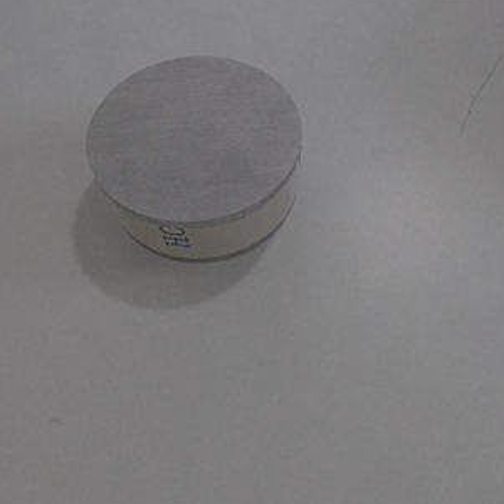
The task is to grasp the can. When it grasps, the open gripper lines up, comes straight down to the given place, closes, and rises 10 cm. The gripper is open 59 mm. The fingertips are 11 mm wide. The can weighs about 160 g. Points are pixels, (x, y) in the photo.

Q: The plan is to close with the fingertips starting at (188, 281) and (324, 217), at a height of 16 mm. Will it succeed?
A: No
